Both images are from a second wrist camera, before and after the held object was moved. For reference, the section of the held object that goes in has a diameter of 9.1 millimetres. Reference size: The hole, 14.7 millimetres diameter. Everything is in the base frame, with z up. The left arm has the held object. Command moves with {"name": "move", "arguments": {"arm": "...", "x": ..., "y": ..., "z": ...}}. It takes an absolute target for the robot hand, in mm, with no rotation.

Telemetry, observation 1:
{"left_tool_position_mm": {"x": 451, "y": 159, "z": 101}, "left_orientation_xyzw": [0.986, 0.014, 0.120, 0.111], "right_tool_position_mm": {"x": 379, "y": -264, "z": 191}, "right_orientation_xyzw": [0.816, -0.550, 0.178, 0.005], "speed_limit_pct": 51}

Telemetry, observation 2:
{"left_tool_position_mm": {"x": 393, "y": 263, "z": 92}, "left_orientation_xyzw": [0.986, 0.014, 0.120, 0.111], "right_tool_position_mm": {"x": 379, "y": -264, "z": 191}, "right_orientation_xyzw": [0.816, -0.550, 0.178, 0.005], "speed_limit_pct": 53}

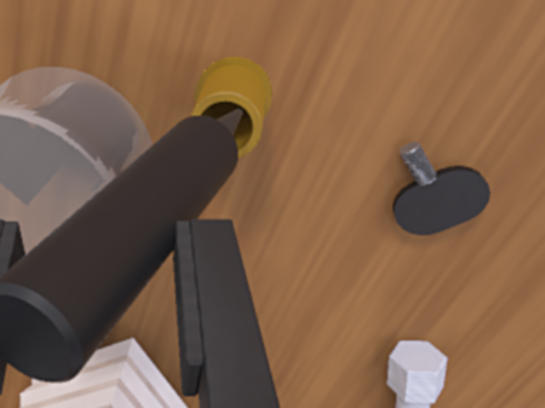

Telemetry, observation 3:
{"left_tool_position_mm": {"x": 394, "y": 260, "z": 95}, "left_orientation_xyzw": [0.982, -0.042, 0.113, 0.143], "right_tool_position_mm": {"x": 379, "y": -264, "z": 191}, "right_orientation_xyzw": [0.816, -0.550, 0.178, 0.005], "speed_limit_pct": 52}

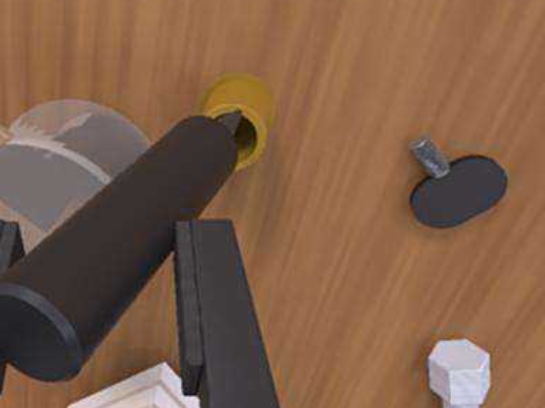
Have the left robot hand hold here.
{"name": "move", "arguments": {"arm": "left", "x": 394, "y": 260, "z": 95}}
